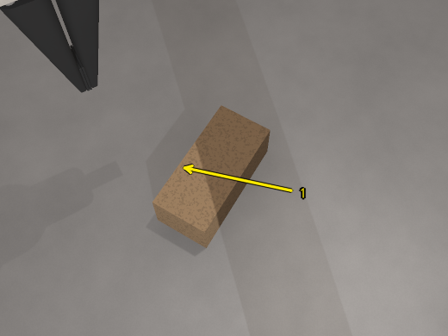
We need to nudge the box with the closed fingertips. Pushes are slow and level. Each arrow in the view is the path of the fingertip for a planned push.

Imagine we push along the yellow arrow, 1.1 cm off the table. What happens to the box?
It slides, and turns counterclockwise by about 35° (seen from above).
